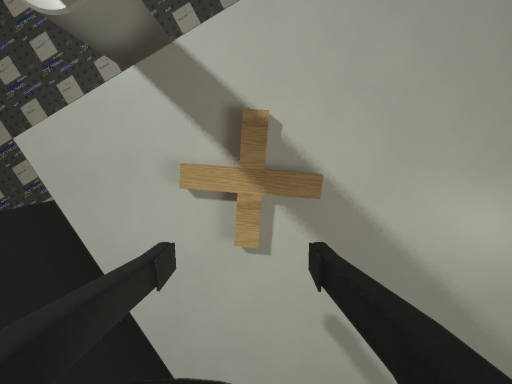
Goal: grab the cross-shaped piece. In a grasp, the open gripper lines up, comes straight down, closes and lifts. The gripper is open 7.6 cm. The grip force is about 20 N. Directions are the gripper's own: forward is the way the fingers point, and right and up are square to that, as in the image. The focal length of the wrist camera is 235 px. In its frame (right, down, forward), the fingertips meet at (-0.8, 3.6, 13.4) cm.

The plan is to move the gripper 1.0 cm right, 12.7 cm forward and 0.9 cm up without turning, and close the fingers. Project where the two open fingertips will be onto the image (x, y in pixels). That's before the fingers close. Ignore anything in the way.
(225, 199) and (294, 198)

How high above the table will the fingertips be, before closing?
0.5 cm

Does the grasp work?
No

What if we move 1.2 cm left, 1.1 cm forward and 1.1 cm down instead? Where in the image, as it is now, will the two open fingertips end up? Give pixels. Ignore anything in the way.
(163, 264) and (285, 264)

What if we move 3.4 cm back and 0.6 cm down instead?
(149, 300) and (324, 301)
